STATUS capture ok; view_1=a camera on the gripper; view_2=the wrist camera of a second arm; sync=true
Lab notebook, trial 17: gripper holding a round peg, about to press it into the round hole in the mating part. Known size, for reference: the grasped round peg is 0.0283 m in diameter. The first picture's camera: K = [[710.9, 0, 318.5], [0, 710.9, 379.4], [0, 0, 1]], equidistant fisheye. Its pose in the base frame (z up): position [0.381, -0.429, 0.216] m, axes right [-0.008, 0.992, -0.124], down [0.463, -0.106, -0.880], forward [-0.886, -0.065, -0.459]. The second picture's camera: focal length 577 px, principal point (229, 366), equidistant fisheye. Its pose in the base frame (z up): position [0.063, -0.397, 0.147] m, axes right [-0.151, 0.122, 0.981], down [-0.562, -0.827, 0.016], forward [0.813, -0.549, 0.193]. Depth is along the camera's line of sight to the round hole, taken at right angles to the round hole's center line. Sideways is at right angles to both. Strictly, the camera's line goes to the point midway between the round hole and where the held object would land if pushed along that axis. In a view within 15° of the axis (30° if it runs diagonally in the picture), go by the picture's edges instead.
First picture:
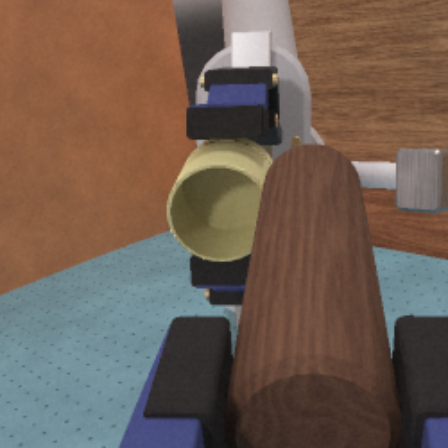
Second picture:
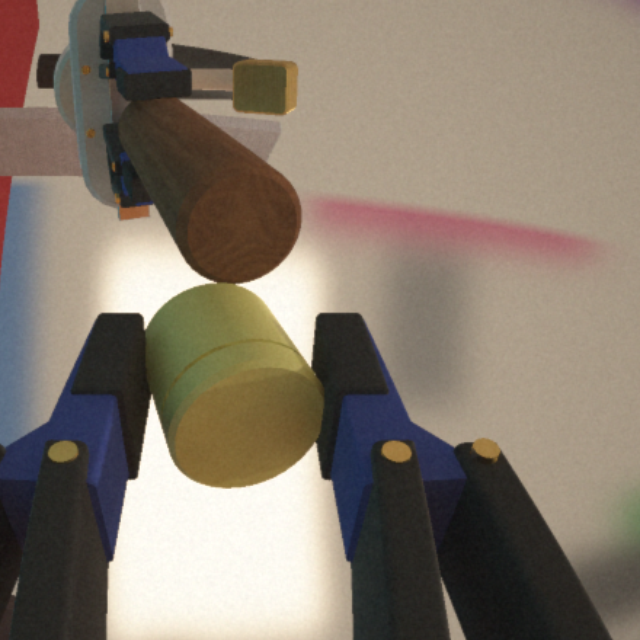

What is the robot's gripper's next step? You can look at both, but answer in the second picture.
Move the round peg 19.9 mm to the left and 20.8 mm further from the camera. Then push it straight in.
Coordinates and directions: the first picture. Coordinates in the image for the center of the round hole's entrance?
(219, 214)
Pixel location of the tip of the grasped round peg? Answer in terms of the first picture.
(312, 188)
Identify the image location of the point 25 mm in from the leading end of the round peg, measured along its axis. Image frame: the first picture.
(312, 220)
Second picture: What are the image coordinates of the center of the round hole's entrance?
(209, 344)
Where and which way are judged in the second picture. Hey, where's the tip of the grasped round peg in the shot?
(243, 228)
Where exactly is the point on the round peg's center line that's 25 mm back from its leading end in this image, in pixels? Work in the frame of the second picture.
(212, 193)
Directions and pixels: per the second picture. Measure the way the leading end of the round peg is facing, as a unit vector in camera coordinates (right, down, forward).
[0.28, 0.56, -0.78]
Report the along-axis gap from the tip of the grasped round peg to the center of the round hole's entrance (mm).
0.1 mm
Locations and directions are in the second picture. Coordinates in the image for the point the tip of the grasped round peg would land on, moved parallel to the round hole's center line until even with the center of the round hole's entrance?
(243, 229)
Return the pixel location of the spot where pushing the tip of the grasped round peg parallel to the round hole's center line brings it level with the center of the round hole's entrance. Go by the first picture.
(312, 187)
